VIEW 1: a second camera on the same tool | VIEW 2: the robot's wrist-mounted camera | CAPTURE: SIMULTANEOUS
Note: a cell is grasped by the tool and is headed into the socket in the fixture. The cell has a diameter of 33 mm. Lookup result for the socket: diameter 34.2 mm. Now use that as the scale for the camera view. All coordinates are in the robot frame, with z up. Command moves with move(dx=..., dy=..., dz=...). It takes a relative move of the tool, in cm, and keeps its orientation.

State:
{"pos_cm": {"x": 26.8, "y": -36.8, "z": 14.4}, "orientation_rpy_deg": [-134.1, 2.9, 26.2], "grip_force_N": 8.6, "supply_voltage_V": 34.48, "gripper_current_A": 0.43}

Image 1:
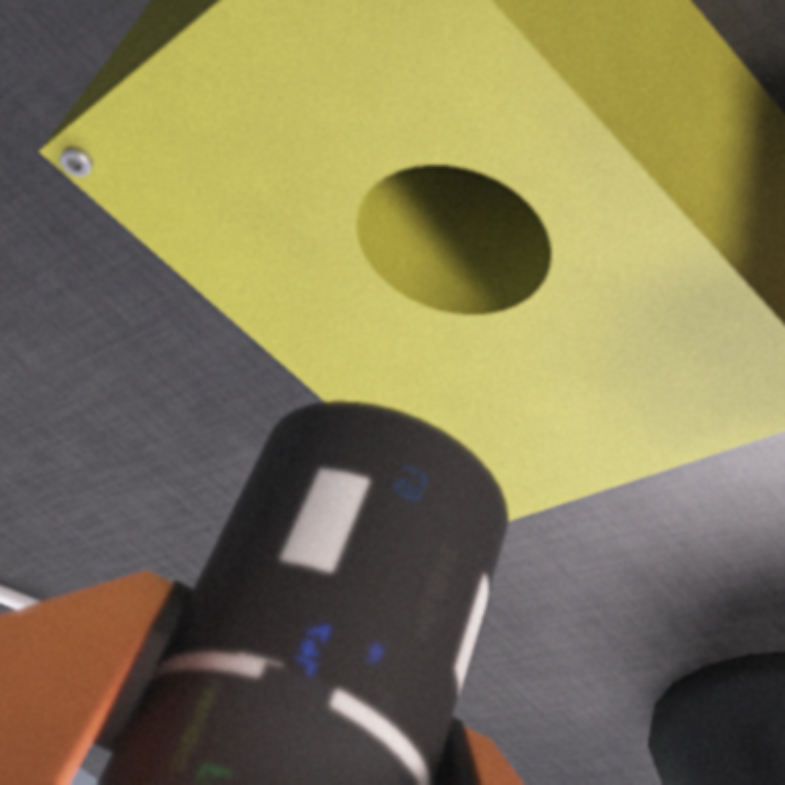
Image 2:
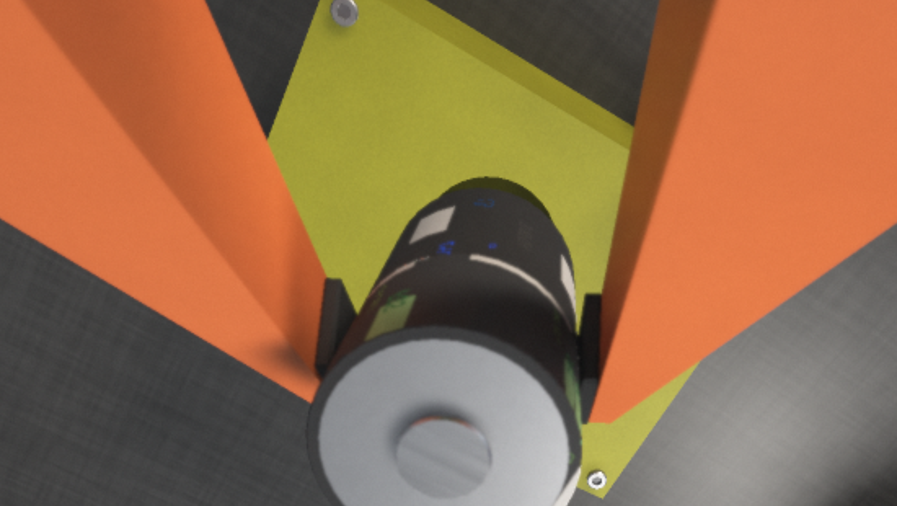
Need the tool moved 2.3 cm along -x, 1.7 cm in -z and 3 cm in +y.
move(dx=-2.3, dy=3.0, dz=-1.7)
